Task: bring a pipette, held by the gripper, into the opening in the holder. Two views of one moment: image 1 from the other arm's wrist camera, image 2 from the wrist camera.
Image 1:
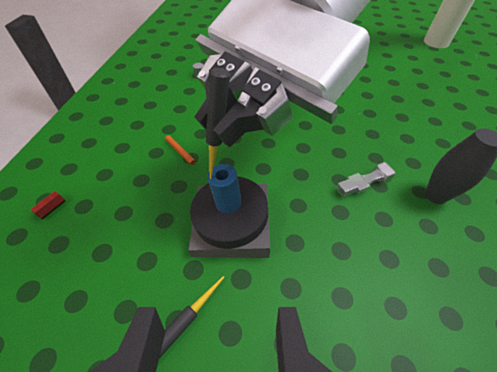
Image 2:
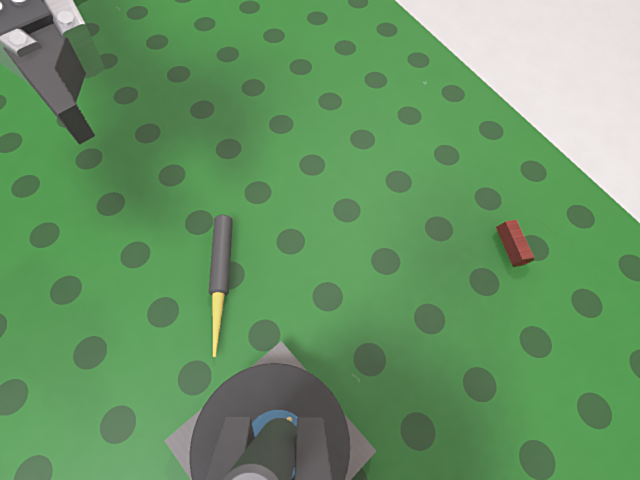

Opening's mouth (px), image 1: (222, 174)
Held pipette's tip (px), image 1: (210, 178)
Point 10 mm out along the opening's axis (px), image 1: (219, 165)
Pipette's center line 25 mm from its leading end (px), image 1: (212, 152)
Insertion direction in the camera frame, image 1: [0.08, 0.61, 0.79]
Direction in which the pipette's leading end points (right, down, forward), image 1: [-0.16, 0.70, 0.70]
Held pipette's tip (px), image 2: (289, 418)
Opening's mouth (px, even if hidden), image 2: (276, 445)
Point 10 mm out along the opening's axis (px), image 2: (276, 443)
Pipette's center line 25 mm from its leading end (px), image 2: (282, 433)
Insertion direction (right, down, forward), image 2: [-0.09, 0.49, 0.87]
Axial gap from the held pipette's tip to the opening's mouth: 0.3 mm
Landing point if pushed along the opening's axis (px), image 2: (289, 418)
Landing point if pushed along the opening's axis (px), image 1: (210, 178)

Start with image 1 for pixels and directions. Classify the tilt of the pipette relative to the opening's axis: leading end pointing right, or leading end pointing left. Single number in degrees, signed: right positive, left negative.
-15

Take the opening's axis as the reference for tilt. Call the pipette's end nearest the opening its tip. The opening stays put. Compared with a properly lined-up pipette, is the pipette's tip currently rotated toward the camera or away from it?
The tip is rotated 3° toward the camera.

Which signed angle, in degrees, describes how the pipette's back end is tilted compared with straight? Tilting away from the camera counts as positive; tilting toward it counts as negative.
+3°

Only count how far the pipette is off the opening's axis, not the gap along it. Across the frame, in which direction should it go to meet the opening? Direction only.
right

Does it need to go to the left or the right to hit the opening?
right

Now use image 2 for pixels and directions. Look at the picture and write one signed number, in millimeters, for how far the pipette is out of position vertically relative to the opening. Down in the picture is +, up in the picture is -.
-8.1 mm

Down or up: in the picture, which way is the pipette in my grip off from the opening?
up

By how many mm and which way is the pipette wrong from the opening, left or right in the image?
4.0 mm right

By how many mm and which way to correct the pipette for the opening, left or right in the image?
4.0 mm left
